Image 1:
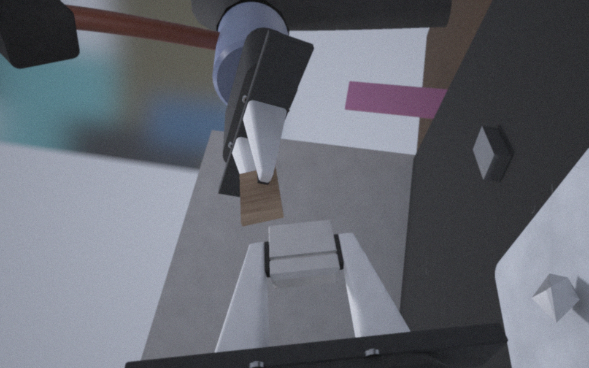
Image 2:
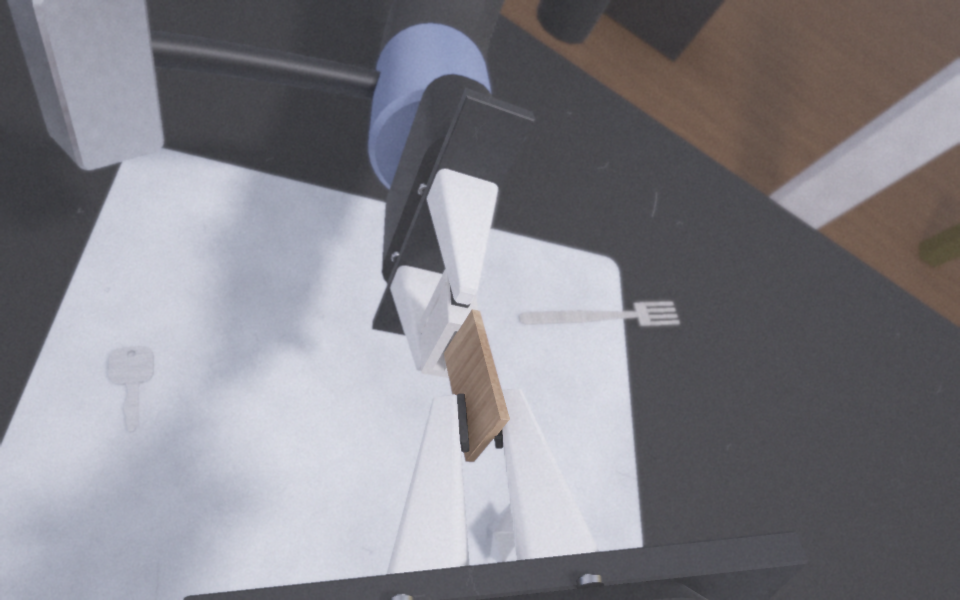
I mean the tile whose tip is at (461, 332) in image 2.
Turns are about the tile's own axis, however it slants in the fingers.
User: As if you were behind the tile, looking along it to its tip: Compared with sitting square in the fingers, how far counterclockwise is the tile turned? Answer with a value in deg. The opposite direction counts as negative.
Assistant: -30
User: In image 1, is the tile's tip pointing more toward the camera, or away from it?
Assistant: Toward
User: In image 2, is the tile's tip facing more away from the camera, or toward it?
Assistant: Away
